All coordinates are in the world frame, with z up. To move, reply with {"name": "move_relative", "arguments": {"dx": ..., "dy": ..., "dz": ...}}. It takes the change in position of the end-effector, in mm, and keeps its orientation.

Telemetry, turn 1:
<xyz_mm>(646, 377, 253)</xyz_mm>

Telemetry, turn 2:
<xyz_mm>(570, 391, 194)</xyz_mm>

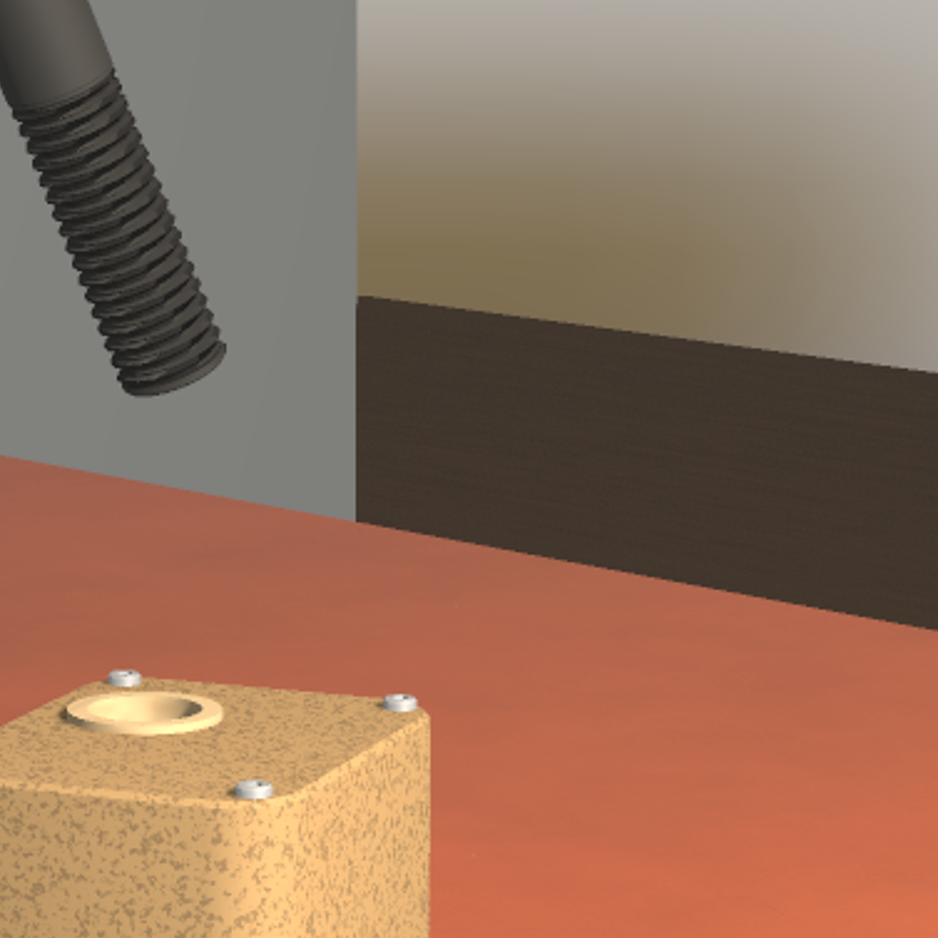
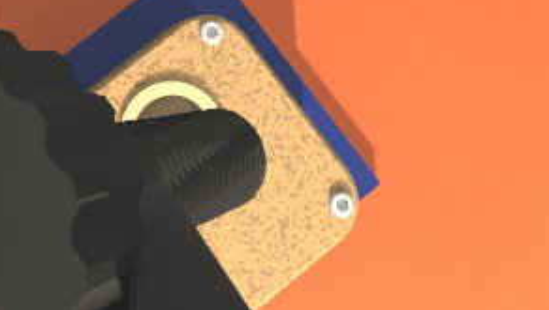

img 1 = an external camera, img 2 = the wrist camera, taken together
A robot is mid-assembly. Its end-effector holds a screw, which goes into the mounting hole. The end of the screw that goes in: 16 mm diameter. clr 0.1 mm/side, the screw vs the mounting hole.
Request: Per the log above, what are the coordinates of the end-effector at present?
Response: (570, 391, 194)
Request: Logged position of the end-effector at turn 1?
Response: (646, 377, 253)
